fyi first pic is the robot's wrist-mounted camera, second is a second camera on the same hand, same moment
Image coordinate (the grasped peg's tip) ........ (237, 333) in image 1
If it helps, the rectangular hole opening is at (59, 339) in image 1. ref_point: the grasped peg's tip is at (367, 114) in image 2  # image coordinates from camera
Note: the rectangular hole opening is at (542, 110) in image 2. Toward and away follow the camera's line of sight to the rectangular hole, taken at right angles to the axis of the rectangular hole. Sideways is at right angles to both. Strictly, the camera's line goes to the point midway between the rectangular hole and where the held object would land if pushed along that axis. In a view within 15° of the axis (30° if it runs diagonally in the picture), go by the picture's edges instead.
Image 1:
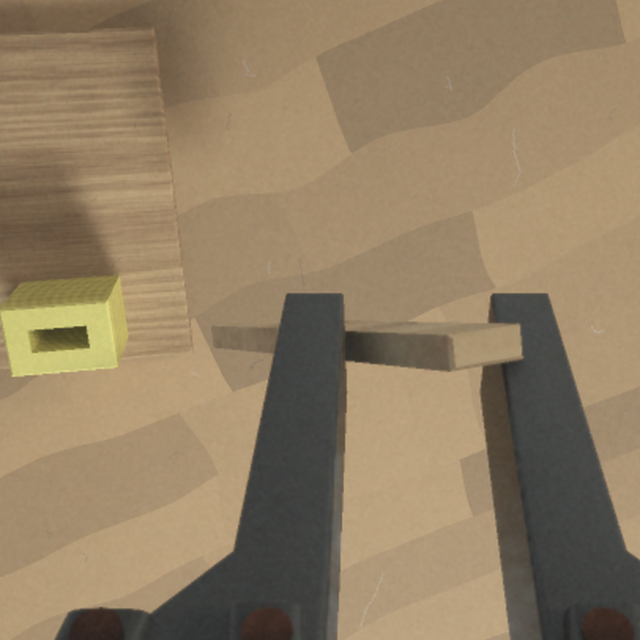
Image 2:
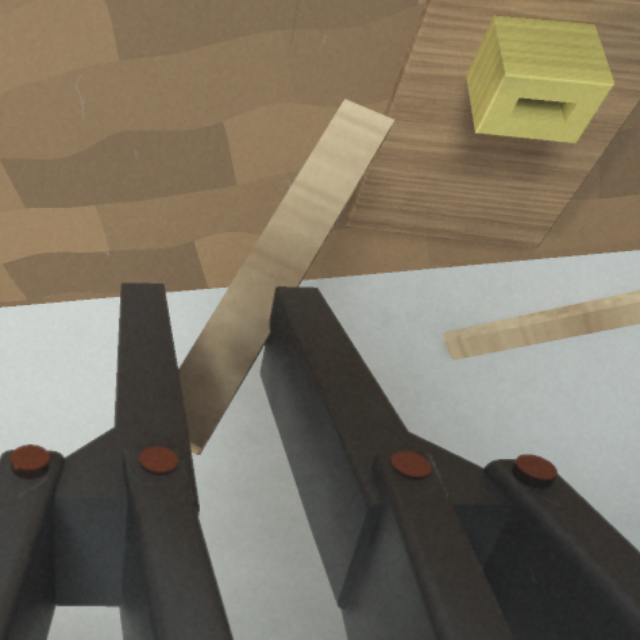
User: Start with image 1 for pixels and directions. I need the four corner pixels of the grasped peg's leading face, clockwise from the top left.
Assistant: (212, 327), (259, 321), (261, 338), (214, 344)
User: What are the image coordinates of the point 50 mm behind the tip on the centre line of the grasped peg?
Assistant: (362, 340)
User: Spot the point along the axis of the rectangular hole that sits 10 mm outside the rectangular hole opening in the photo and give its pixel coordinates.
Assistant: (49, 356)
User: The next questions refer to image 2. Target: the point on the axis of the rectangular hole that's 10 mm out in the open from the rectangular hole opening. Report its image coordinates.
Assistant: (549, 142)
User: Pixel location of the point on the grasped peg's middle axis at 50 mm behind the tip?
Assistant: (252, 305)
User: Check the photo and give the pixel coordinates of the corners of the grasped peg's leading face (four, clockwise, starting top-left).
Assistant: (347, 99), (392, 118), (387, 129), (343, 111)
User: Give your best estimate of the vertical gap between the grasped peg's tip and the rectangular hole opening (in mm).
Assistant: 7 mm
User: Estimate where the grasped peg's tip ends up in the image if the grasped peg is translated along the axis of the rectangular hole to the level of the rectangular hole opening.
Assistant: (366, 94)
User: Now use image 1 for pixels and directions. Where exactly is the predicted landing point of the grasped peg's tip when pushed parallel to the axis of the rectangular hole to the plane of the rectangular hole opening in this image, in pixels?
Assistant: (237, 323)
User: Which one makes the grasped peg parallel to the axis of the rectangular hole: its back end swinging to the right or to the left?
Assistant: Left
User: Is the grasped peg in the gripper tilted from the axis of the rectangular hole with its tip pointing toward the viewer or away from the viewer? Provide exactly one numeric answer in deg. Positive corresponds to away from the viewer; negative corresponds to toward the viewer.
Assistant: 22
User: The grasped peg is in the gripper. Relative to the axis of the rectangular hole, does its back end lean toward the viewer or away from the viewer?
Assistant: Toward
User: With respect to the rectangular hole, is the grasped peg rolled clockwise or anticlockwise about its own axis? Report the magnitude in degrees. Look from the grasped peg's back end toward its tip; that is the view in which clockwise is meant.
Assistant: Clockwise, 2°
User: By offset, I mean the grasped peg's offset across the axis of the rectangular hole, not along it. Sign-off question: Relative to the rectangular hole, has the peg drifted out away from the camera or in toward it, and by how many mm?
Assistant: In toward the camera, 13 mm
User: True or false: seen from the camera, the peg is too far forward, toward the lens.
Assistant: True
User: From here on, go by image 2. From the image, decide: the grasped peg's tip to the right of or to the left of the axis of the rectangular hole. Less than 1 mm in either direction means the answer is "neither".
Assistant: Left
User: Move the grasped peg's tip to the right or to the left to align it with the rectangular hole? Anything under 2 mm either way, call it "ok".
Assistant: Right
